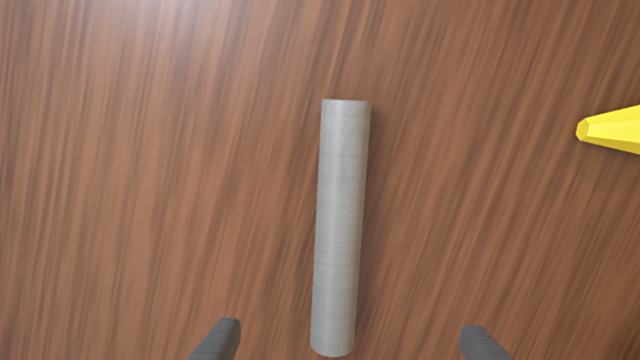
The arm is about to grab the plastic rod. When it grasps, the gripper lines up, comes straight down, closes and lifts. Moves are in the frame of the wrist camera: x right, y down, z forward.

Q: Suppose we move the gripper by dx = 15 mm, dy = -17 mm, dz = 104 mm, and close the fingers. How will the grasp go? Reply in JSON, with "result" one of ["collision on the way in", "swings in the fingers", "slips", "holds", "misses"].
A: {"result": "holds"}

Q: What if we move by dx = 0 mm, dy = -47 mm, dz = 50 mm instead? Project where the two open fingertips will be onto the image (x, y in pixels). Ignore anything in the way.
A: [263, 179] and [419, 183]

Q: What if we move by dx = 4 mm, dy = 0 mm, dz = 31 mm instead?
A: [268, 300] and [443, 305]

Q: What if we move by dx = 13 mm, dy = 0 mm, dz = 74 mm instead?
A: [296, 274] and [434, 278]

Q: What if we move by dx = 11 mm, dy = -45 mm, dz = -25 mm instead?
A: [264, 187] and [538, 193]

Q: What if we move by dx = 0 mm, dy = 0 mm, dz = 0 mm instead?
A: [240, 330] and [460, 337]

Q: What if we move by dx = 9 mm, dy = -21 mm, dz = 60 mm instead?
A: [285, 235] and [433, 238]
